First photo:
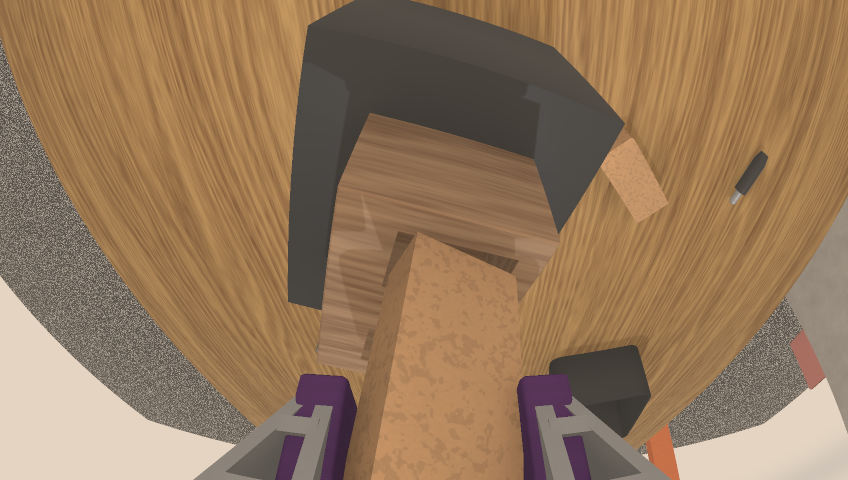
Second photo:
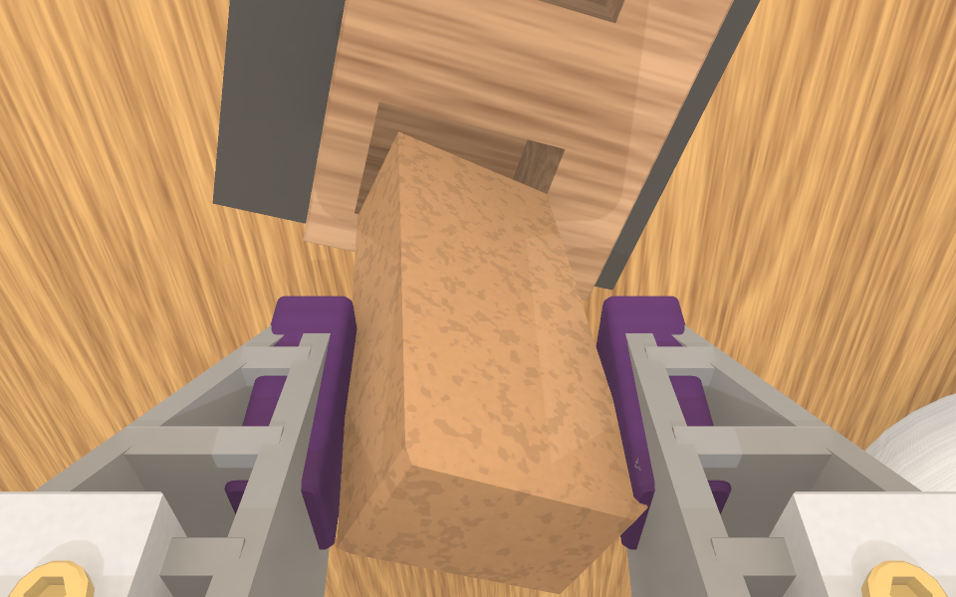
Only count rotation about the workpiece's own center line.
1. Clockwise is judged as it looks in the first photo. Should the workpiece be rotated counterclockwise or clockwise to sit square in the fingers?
counterclockwise
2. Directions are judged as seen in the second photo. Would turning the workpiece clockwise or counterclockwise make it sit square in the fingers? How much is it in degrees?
28 degrees counterclockwise
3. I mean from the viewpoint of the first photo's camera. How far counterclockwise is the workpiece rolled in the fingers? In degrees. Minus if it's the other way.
-28
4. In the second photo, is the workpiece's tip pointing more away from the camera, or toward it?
away
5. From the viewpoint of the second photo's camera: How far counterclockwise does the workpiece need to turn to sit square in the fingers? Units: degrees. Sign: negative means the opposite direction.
28
